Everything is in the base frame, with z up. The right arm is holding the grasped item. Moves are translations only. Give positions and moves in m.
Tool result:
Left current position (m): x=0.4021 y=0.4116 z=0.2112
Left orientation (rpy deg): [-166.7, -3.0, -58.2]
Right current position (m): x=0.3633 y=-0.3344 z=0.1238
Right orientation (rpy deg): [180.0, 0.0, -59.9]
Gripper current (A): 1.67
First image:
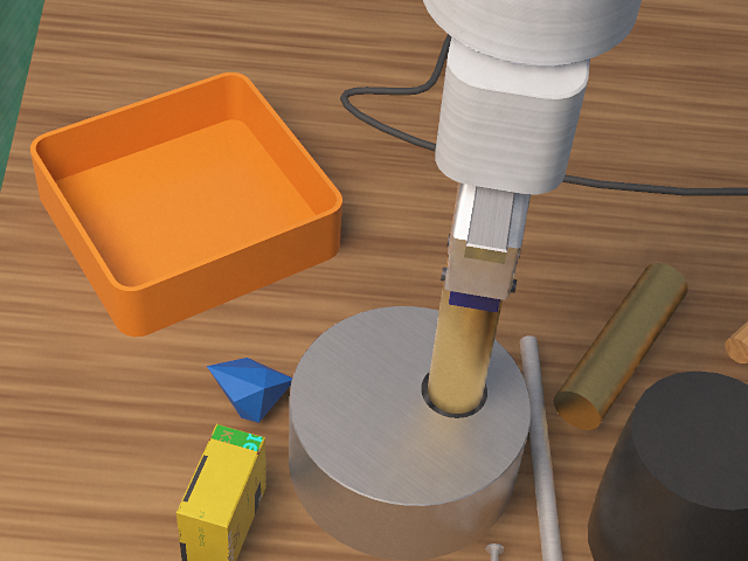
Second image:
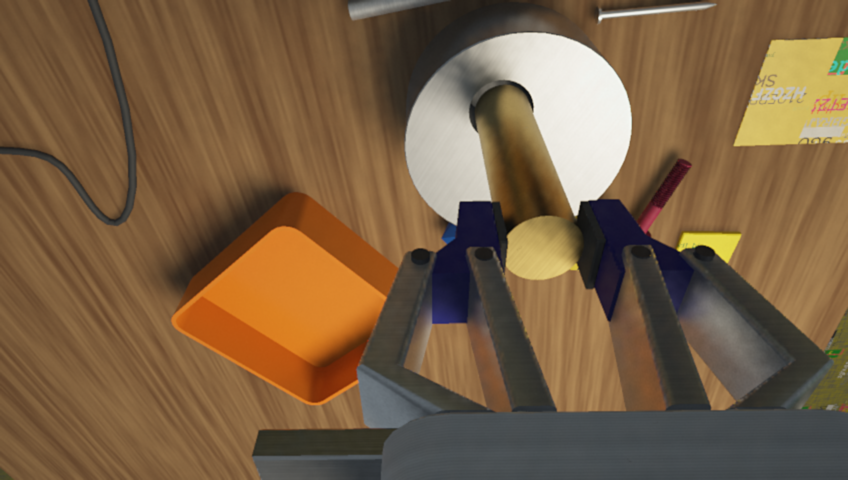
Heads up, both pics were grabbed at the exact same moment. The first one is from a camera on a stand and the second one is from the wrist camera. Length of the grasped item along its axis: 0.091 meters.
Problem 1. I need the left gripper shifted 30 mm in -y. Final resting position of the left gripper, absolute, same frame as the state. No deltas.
x=0.4021 y=0.3816 z=0.2112

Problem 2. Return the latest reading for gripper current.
1.67 A

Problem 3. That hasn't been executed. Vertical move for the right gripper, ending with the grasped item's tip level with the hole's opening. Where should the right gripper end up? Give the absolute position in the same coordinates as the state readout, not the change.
x=0.3633 y=-0.3344 z=0.1236
